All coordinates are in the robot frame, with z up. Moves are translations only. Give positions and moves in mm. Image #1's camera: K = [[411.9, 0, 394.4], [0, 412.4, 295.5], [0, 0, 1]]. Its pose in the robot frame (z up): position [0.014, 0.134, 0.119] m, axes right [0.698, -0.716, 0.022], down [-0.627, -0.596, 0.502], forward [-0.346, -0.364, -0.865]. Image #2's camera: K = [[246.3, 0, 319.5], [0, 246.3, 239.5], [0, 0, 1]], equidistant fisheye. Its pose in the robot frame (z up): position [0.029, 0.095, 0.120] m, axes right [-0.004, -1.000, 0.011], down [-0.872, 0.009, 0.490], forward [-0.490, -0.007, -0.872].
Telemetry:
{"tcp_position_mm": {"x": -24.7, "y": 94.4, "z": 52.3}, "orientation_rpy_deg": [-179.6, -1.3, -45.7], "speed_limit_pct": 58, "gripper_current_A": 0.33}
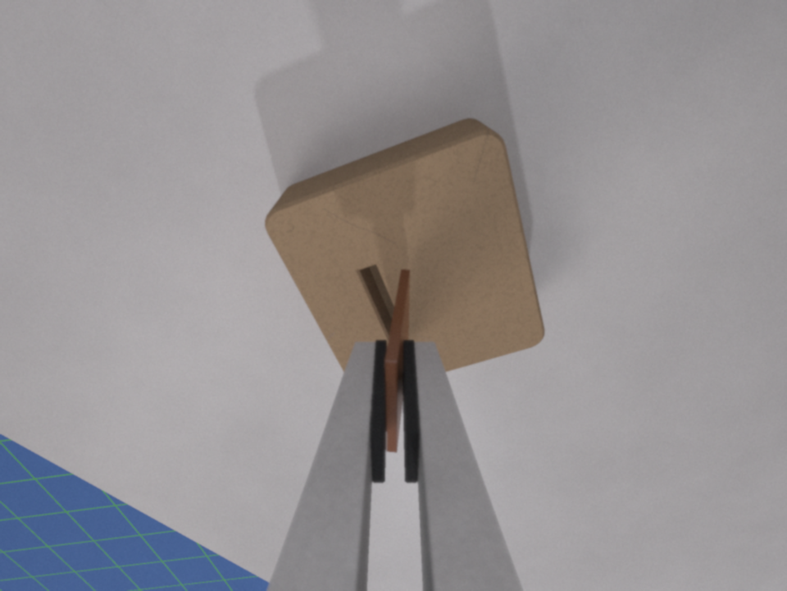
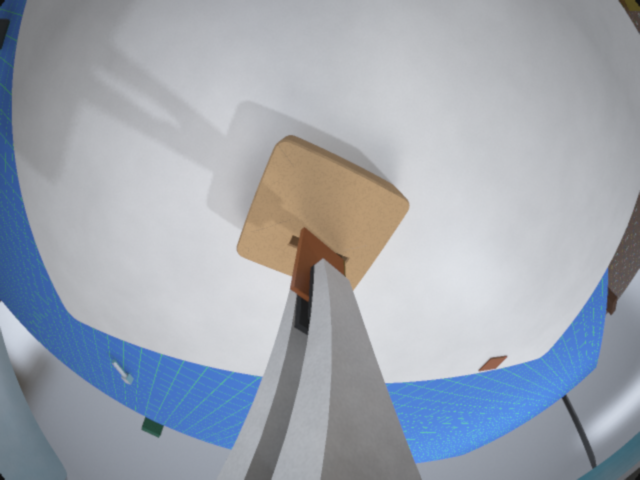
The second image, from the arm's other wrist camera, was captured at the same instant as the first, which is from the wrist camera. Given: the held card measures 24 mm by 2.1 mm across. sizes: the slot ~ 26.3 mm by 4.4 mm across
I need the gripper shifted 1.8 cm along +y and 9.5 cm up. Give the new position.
{"x": -24.7, "y": 112.4, "z": 147.3}
